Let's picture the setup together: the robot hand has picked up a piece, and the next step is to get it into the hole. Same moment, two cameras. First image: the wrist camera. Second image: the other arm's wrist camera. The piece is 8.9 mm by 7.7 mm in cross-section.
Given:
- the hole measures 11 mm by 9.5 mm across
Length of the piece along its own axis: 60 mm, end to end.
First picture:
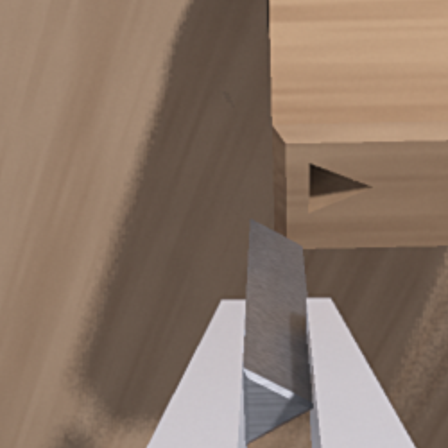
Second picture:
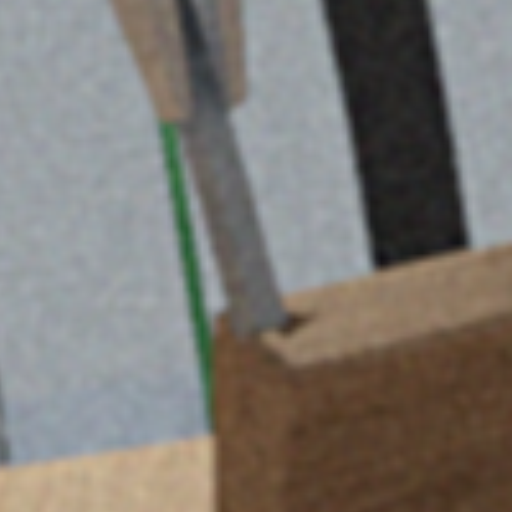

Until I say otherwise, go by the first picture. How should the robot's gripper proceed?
Swing the piece's rear end 35° farther from the camera, pivoting on its tip. Shift the piece 9.6 mm right and 8.0 mm closer to the camera. Then guide it straight in.
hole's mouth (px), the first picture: (330, 188)
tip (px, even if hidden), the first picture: (268, 245)
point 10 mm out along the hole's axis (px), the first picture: (333, 241)
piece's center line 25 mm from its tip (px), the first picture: (268, 299)
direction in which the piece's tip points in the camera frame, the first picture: [-0.02, -0.37, 0.93]
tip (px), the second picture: (261, 333)
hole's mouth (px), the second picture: (287, 321)
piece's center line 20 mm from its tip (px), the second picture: (227, 211)
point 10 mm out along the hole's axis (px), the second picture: (288, 267)
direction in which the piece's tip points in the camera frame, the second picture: [0.25, 0.96, -0.13]
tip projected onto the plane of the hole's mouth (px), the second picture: (261, 355)
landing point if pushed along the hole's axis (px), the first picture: (267, 225)
